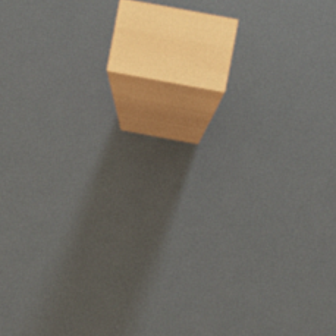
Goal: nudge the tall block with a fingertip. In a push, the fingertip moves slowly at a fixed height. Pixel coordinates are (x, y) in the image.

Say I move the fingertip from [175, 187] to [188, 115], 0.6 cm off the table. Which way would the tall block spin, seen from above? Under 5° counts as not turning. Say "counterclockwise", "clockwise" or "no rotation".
counterclockwise
